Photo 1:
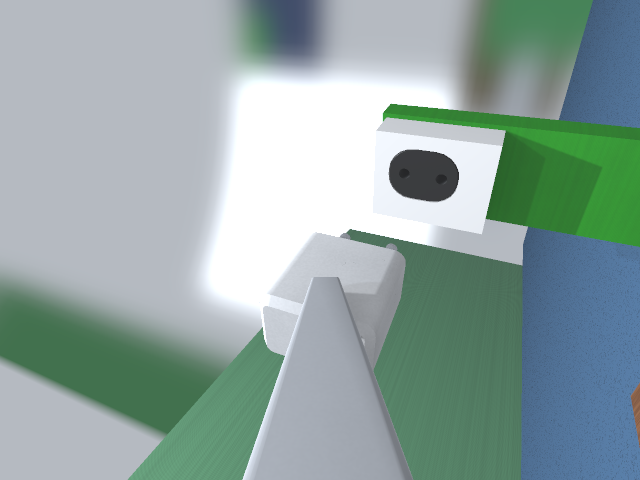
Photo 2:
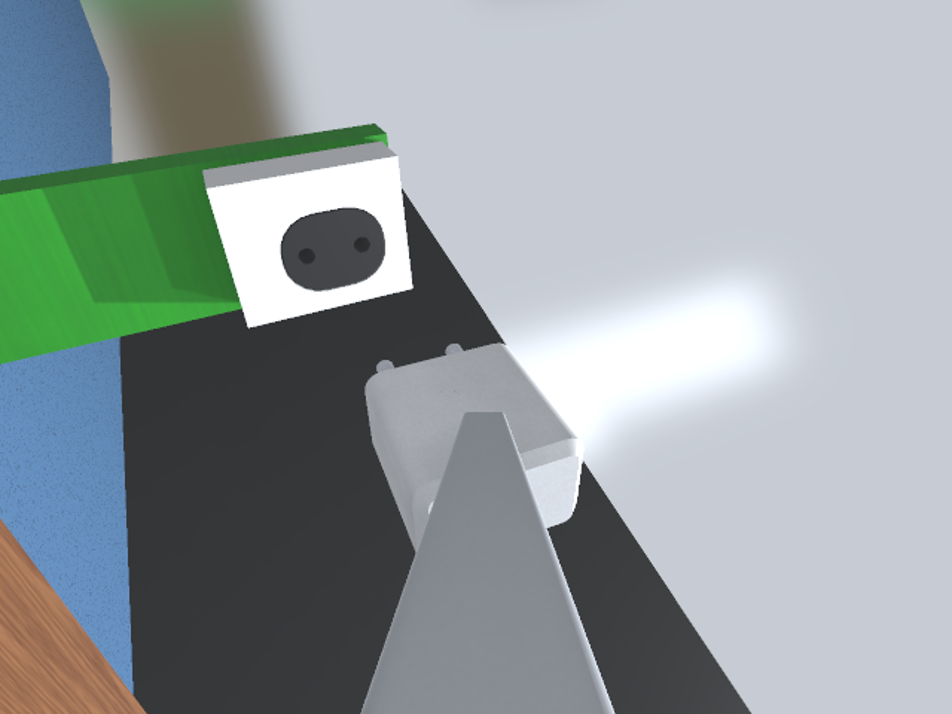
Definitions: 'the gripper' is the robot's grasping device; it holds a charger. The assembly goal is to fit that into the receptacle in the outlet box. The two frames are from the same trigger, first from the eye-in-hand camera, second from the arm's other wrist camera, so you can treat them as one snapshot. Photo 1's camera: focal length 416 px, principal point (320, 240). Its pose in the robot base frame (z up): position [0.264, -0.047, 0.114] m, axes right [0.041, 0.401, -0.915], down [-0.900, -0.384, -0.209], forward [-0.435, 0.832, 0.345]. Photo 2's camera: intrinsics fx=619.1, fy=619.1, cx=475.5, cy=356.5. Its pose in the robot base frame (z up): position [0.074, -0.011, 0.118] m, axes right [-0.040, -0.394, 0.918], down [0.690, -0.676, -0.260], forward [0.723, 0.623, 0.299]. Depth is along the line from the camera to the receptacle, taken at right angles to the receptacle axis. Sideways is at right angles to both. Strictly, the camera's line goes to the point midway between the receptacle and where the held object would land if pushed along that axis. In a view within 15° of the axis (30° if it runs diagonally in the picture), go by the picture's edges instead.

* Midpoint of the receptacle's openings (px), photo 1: (422, 176)
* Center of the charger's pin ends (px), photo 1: (368, 242)
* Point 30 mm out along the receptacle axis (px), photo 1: (408, 205)
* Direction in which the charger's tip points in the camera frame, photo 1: [0.39, -0.54, 0.75]
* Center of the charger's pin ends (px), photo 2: (418, 357)
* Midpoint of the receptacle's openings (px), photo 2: (334, 250)
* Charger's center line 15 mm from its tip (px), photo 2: (437, 390)
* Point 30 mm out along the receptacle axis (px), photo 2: (356, 288)
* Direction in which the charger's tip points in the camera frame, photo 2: [-0.38, -0.55, 0.74]
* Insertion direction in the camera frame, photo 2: [-0.39, -0.52, 0.76]
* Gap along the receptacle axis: 67.3 mm
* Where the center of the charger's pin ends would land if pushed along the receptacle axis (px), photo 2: (355, 256)
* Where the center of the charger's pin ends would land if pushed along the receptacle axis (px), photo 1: (410, 167)
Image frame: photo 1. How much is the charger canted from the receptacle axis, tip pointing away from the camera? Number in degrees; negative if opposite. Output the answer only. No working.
2
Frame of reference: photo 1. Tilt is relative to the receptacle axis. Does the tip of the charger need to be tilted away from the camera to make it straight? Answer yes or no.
no
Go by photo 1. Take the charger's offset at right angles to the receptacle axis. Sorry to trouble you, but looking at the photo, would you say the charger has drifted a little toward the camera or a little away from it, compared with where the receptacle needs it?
toward
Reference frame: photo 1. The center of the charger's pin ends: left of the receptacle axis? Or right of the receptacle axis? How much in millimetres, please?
7.6 mm left
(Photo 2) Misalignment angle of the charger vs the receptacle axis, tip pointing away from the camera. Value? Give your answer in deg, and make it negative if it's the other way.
-2
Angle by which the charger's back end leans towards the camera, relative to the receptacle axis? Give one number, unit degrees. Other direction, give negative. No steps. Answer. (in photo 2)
-2
